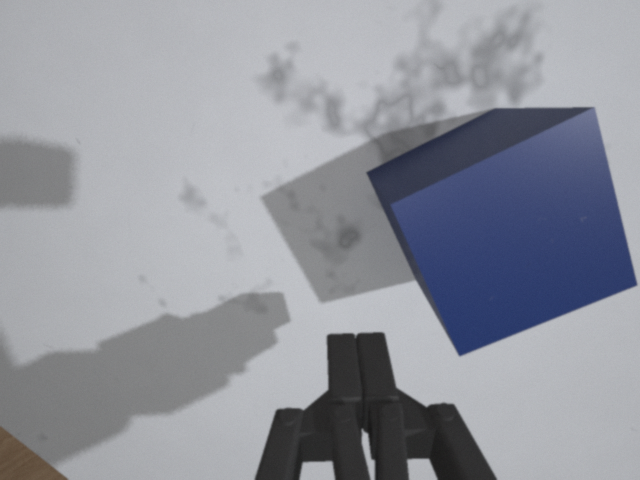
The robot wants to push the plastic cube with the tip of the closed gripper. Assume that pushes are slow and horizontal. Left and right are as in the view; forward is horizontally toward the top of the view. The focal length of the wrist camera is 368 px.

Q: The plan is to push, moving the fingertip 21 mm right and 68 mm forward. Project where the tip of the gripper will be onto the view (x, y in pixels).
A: (434, 157)

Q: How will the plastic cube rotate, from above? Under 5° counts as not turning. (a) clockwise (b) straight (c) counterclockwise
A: a

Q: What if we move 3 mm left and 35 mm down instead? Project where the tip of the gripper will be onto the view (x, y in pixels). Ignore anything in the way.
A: (341, 301)

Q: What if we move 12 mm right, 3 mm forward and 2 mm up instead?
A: (389, 345)

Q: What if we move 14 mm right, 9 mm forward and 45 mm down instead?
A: (376, 275)

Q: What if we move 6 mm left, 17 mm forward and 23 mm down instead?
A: (335, 279)
